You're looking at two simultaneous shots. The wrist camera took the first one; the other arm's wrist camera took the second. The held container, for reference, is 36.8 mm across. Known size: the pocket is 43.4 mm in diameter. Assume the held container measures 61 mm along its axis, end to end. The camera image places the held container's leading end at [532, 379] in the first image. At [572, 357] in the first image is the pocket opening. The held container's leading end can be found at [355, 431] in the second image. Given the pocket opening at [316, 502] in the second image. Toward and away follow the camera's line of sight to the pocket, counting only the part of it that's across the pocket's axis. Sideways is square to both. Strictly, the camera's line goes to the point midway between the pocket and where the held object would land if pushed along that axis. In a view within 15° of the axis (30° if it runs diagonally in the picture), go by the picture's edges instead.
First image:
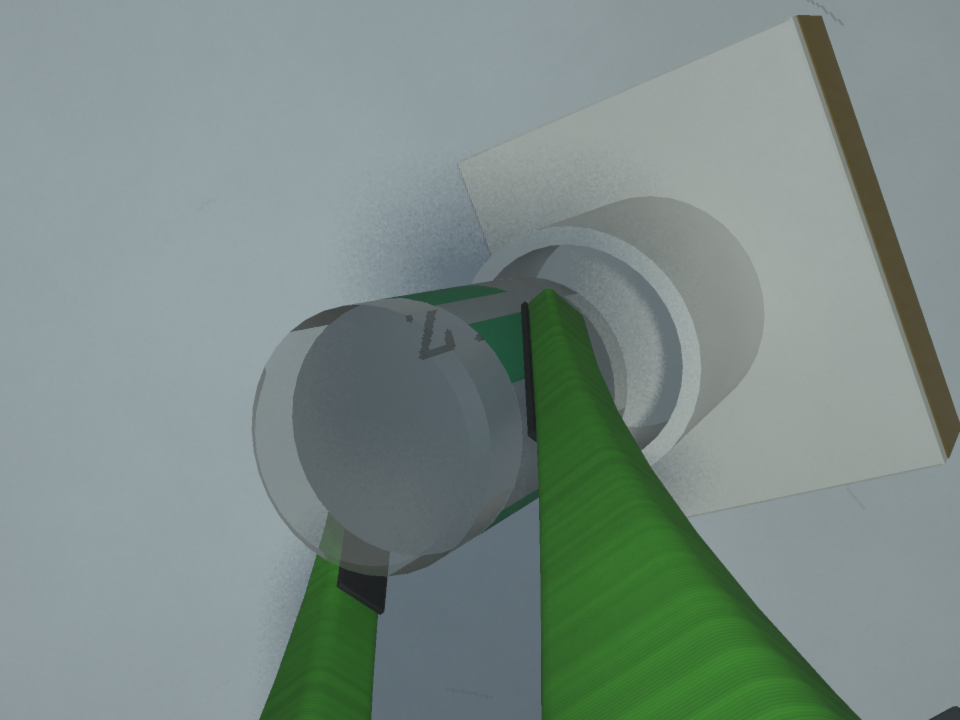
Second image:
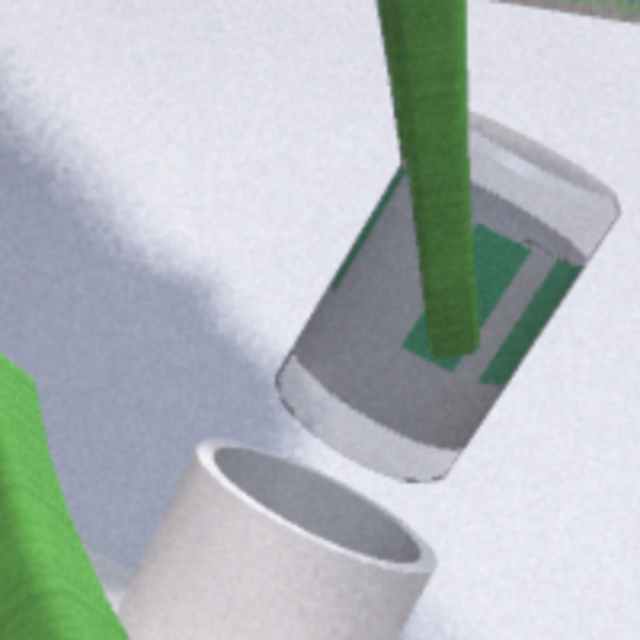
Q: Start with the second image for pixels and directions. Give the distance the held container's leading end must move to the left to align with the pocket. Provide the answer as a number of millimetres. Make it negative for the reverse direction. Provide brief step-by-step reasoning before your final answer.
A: Leading end at [355, 431], pocket at [316, 502]
Gap along the axis ≈ 15.8 mm
Pushed straight in, it lands at [319, 502]
Its miss has a component of 2.5 px to the right
Scale that way ≈ 5.34 px/mm
Offset = 2.5 / 5.34 = 0.5 mm
Answer: 0.5

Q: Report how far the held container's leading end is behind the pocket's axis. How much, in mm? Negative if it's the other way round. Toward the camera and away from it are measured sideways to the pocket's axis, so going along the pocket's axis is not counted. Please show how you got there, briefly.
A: The second image: leading end at [355, 431], pocket at [316, 502]
The first image: leading end at [532, 379], pocket at [572, 357]
Let g be the gap along the axis, d the offset away from the second image's camera, and s the offset to the right in the second image
s ≈ 0.5 mm
In the second image it looks 15.5 mm out along the axis: 0.97 g + 0.25 d = 15.5
In the first image it looks 8.2 mm out along the axis: 0.47 g + 0.88 d - 0.05 s = 8.2
Solving: g = 15.7 mm, d = 0.9 mm
Answer: 0.9

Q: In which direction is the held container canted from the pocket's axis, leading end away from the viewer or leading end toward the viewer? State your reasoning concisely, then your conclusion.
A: If it were straight, the held container would be seen about 78° from end-on
It's seen about 72° from end-on
Its tail end leans 78 - 72 = 6° toward the viewer, so its leading end points away from the viewer
Answer: Away

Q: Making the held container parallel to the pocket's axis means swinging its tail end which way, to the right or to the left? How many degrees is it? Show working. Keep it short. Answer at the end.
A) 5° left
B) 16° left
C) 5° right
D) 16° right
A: Leading end at [355, 431]
50 mm back along its center line: [499, 203]
If it were straight, that would be at [480, 190]
The difference has a component of 22.7 px to the right
At about 5.74 px/mm, that's 22.7 / 5.74 = 4.0 mm
Its tail end leans asin(4.0 / 50) = 5° that way, so its leading end points to the left
Answer: A

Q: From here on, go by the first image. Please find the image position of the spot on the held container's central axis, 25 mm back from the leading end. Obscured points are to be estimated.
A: [472, 401]

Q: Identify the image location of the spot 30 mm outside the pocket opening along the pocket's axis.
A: [501, 401]

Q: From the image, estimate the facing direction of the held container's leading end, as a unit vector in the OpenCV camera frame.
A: [0.42, -0.13, 0.90]

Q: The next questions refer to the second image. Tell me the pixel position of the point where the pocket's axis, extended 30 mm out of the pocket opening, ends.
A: [387, 364]

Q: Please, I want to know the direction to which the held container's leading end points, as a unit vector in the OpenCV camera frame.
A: [-0.41, 0.82, 0.39]

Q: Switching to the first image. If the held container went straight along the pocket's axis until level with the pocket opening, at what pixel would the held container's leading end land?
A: [567, 357]
